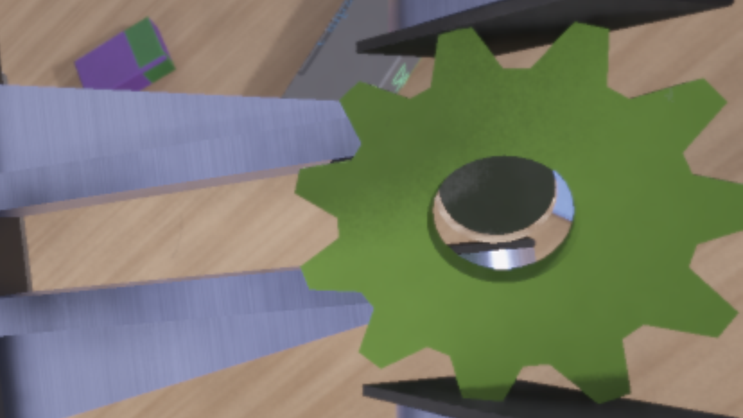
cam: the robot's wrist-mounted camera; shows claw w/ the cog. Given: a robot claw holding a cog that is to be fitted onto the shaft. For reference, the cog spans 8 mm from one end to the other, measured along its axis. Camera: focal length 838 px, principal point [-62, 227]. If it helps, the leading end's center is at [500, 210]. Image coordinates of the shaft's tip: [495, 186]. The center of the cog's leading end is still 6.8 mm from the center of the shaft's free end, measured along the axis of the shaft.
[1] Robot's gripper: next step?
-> Swing the cog's rear end 5° toward the top of the picture, pivoting on its leading end. Shift the cog 2.2 mm toward the top of the picture. Then guide it straight on.
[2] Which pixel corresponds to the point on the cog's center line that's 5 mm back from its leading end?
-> [500, 216]
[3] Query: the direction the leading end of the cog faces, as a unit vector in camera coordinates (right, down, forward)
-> [0.55, -0.10, 0.83]
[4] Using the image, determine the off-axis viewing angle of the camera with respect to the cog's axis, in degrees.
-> 5°
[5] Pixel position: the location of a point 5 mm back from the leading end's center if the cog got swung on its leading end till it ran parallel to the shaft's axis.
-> [501, 210]
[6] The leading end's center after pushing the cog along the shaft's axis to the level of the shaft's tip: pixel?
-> [499, 211]
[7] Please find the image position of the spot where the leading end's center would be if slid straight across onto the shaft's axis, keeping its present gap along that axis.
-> [496, 183]
